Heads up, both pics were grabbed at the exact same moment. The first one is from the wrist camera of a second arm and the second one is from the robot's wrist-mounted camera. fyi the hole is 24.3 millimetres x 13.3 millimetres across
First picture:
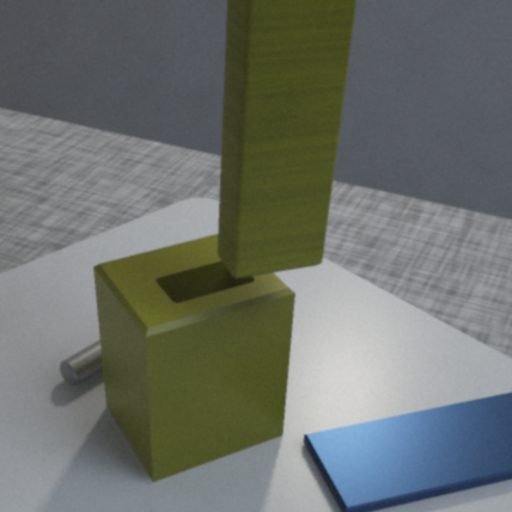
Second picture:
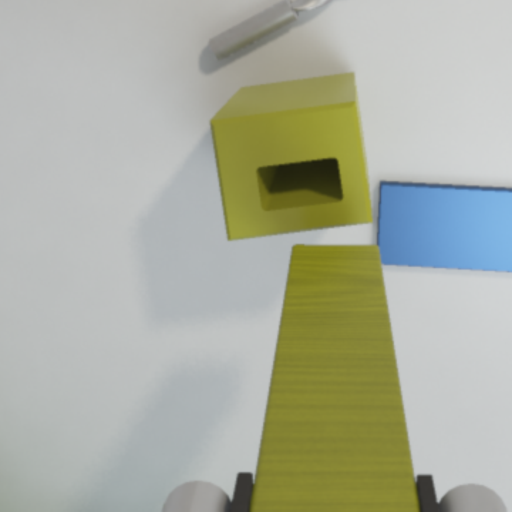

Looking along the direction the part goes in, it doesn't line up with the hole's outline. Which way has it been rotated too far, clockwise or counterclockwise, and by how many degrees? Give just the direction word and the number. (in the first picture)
clockwise 8.2

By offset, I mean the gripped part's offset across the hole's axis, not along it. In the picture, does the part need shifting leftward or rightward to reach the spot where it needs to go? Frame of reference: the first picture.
It needs shifting leftward.

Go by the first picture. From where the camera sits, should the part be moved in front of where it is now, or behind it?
behind

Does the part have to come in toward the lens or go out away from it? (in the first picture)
out

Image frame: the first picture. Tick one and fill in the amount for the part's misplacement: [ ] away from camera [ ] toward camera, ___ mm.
Toward camera, 12 mm
